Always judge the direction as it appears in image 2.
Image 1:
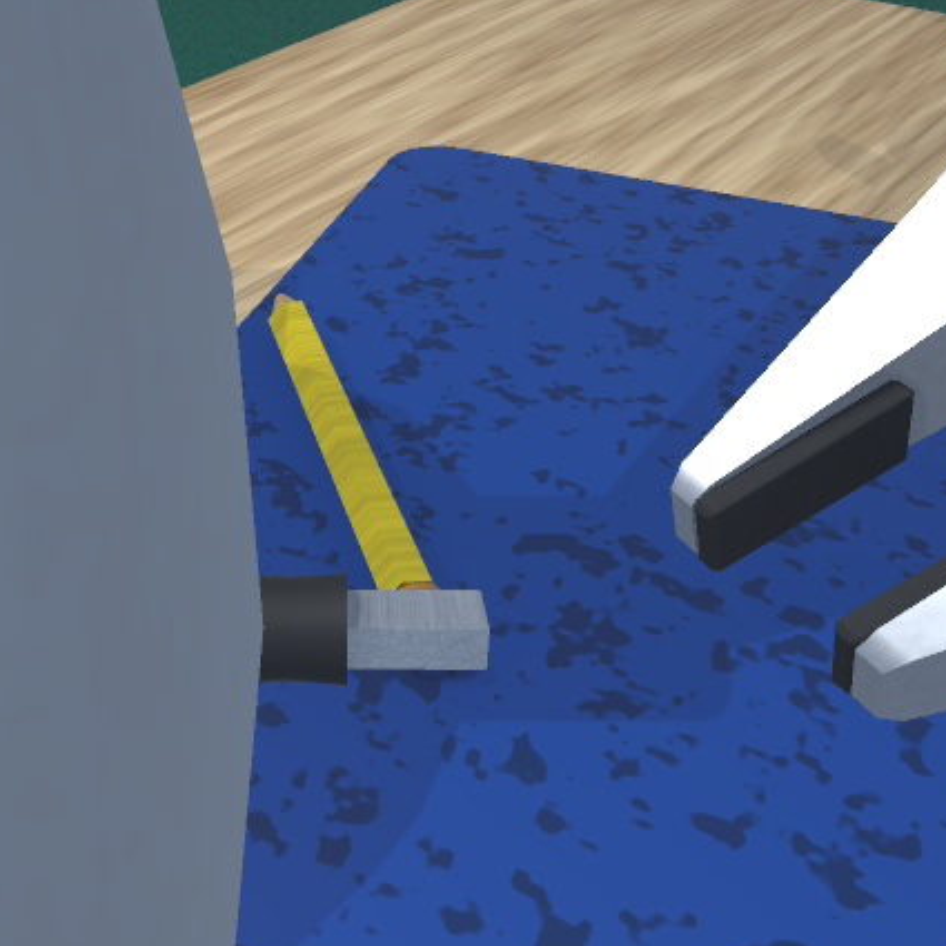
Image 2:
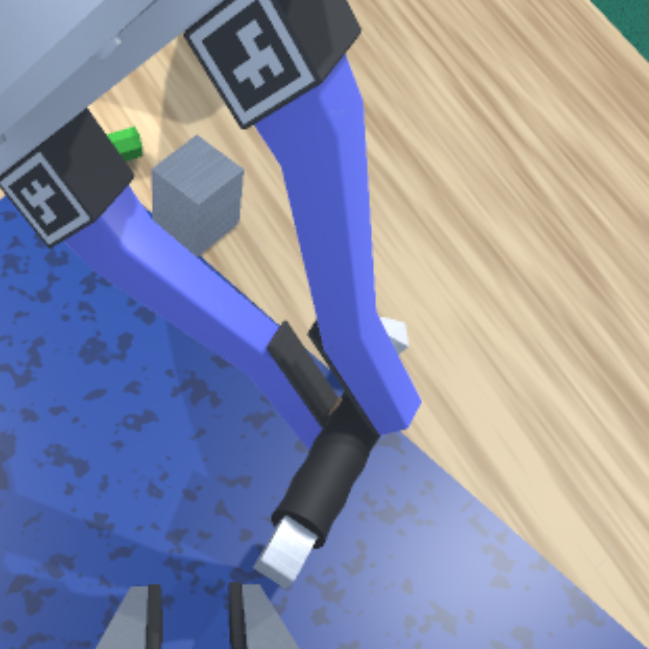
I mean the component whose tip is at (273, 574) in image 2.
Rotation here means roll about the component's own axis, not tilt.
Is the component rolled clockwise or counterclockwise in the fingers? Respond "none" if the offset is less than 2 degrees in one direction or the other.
Counterclockwise
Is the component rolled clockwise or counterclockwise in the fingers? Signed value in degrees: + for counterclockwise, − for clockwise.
28
